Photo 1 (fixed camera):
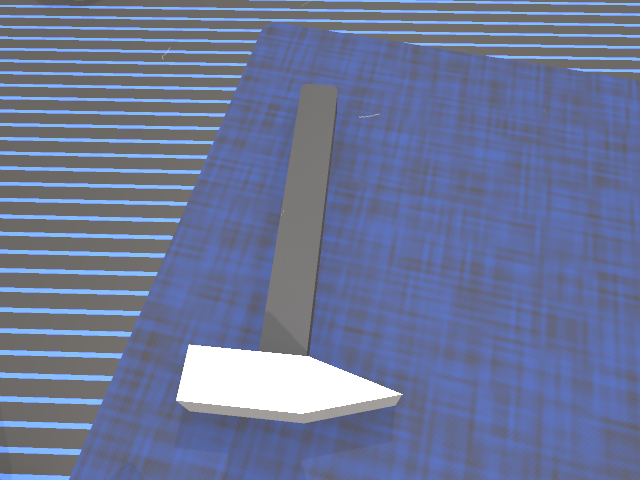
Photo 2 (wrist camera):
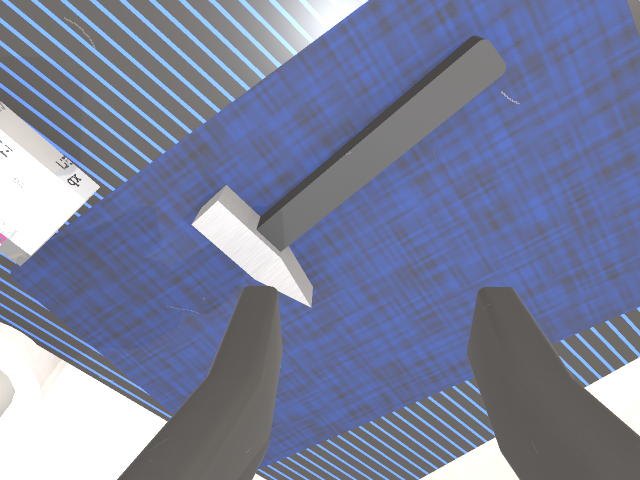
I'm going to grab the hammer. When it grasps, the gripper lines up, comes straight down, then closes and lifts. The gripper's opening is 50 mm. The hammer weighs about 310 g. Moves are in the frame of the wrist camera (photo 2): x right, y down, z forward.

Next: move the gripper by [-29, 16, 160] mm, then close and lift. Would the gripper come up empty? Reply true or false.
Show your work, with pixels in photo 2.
Open fingertips: [254, 301] and [336, 302]
Their height above the table: 28 mm
Way in: clear.
Between the pads: nothing. They close 5 mm short of it.
Answer: true

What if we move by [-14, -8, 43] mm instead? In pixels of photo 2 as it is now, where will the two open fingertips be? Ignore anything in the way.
[251, 279] and [391, 280]

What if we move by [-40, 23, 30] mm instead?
[166, 378] and [318, 379]

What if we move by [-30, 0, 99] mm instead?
[235, 286] and [340, 286]

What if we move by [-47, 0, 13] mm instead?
[122, 315] and [292, 316]

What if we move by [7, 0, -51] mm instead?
[298, 383] and [631, 386]
